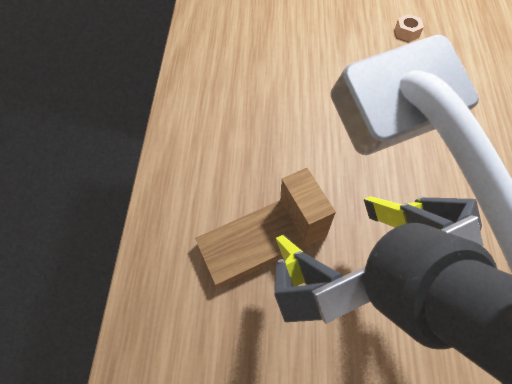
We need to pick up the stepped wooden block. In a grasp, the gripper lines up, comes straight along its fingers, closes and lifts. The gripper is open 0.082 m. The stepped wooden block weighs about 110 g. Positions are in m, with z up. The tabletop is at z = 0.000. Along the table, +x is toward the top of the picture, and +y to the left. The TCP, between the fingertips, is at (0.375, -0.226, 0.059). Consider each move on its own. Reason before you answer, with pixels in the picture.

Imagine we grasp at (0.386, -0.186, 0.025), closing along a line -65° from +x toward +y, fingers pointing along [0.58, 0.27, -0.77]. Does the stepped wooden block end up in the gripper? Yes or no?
Open fingertips: (245, 246) and (318, 214)
Their height above the table: 0.025 m
Way in: a finger hits the stepped wooden block at (334, 212).
Answer: No

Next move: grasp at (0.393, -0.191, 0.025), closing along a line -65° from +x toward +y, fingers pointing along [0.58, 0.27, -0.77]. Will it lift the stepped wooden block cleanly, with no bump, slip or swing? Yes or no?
Open fingertips: (250, 239) and (322, 207)
Their height above the table: 0.025 m
Way in: clear.
The fingers overlap it by 0.044 m from their tips.
Width at the pads: 0.027 m
Once gripped, the pads press on it head-on.
Weight: about 110 g
Center of mass: (278, 225)
The pads can hold that.
Answer: Yes
